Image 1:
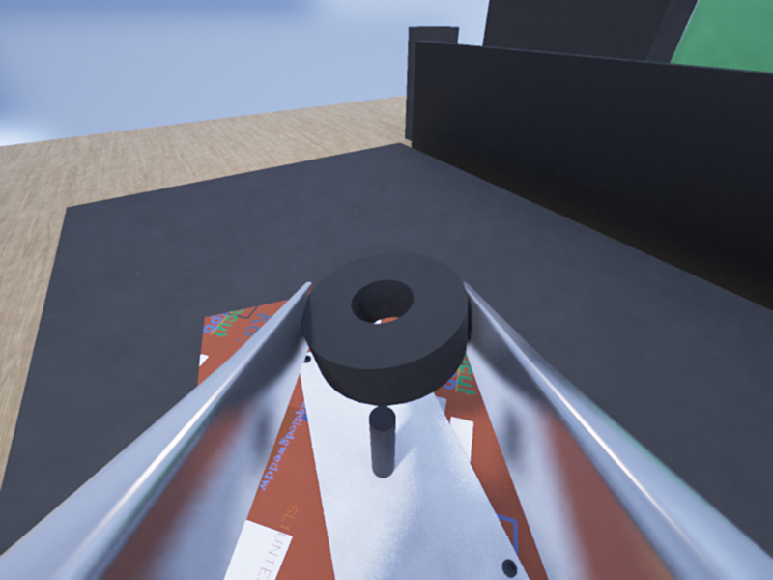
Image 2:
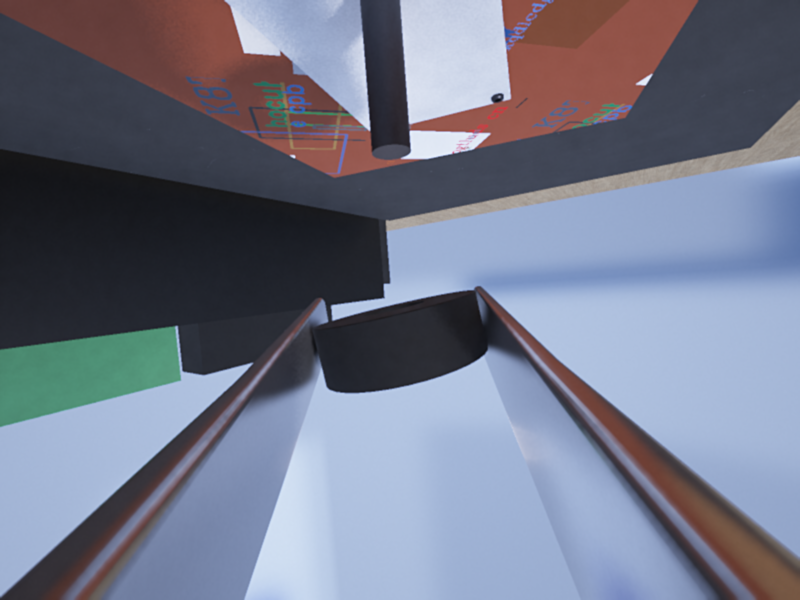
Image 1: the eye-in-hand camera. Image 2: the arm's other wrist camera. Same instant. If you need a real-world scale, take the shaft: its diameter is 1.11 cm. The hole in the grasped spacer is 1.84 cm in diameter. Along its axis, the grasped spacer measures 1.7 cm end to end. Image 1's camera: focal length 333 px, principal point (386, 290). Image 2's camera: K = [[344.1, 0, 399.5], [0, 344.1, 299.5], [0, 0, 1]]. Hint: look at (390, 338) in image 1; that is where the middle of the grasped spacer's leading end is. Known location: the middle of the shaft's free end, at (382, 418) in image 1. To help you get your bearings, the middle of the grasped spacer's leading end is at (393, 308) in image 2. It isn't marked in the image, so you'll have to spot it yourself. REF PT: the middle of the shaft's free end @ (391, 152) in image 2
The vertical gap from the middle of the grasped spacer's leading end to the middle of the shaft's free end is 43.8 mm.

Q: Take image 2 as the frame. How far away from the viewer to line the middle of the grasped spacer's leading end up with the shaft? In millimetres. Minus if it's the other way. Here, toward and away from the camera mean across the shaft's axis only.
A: -3.1
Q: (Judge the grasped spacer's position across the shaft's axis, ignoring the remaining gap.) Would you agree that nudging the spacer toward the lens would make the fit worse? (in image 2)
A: No
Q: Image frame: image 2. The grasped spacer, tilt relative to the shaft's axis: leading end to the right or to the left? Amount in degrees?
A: 8.8° left
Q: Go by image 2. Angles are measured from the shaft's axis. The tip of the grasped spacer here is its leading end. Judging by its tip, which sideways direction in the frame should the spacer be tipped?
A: Right
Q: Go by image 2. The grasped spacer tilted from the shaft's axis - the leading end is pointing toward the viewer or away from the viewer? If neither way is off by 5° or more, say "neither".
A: neither
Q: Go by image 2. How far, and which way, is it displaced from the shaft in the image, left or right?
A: 2.8 mm left
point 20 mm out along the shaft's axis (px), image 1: (381, 389)
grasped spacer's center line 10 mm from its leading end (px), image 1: (385, 315)
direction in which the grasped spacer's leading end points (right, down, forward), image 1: [0.15, 0.76, 0.64]
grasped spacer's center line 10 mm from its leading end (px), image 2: (401, 341)
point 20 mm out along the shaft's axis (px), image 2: (397, 224)
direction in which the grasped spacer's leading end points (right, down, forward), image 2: [-0.23, -0.97, -0.04]
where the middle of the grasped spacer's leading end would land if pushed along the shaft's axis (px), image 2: (382, 157)
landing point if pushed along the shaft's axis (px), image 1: (389, 411)
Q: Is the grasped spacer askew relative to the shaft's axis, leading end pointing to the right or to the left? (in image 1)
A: right
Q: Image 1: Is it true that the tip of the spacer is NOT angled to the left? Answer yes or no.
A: yes
